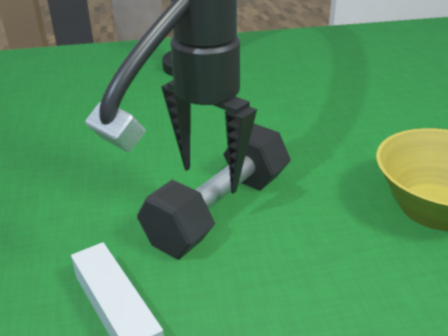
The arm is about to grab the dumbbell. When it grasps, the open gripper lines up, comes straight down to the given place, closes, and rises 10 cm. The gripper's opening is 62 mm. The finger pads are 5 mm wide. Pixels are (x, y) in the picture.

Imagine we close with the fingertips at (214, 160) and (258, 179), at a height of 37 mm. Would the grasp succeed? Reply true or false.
false
